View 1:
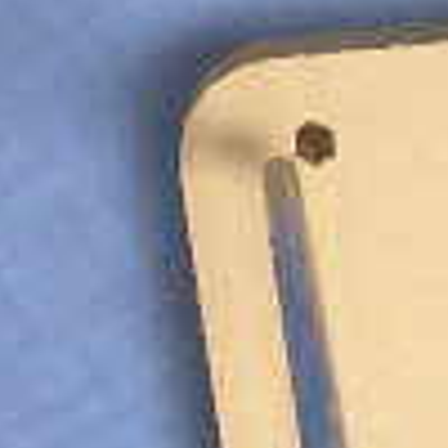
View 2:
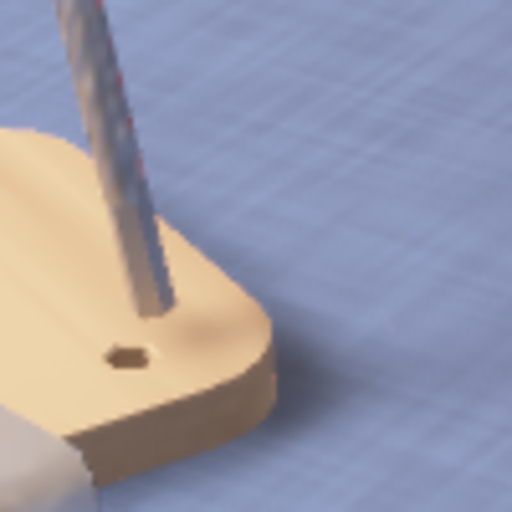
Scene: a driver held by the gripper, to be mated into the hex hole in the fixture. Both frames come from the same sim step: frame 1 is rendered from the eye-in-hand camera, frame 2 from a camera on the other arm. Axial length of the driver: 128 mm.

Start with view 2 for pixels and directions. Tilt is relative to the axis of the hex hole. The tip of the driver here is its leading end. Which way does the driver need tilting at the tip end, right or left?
Left
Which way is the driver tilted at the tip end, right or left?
Right
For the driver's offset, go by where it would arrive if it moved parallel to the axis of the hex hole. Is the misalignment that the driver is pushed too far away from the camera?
Yes
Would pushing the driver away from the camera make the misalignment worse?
Yes
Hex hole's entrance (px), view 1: (312, 143)
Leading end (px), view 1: (279, 172)
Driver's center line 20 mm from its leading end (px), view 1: (296, 278)
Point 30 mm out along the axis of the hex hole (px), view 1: (302, 285)
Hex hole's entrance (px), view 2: (131, 355)
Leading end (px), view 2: (155, 309)
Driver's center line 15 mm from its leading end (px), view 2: (112, 136)
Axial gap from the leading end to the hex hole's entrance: 2 mm
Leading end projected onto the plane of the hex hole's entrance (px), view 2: (158, 337)
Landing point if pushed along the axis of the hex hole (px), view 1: (280, 161)
